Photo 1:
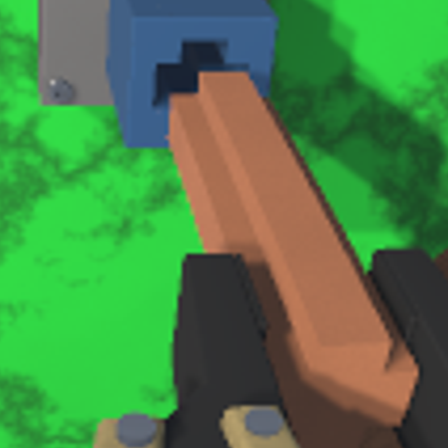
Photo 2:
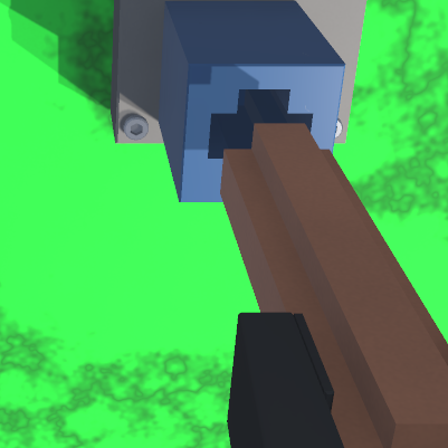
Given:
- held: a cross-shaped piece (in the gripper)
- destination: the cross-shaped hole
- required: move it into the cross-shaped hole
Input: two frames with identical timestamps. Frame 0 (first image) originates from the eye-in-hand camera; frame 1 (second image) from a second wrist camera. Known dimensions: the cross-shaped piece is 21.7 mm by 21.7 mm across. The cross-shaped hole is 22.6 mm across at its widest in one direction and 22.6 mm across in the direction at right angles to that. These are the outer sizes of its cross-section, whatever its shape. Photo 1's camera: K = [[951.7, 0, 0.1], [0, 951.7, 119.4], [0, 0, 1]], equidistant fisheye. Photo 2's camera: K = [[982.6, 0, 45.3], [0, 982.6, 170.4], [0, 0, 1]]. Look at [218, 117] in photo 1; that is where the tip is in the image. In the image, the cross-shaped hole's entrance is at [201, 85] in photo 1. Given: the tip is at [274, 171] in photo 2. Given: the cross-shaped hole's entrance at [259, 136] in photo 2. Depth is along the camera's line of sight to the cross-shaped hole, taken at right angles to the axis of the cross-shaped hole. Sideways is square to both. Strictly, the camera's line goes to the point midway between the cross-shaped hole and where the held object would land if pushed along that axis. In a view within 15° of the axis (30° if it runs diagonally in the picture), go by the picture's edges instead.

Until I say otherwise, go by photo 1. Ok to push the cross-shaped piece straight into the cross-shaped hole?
Yes. It's lined up and straight, so guide it straight in.
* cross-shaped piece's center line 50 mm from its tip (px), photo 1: [274, 245]
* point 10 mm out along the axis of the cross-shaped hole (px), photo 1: [209, 103]
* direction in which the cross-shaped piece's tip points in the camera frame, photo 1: [0.00, -0.44, 0.90]
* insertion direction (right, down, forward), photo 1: [0.00, -0.44, 0.90]
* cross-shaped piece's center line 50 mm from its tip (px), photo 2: [337, 308]
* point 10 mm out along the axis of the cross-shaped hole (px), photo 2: [268, 155]
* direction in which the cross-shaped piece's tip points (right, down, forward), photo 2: [0.00, -0.44, 0.90]
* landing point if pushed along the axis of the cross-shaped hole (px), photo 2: [257, 136]
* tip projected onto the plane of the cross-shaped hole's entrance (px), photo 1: [203, 84]
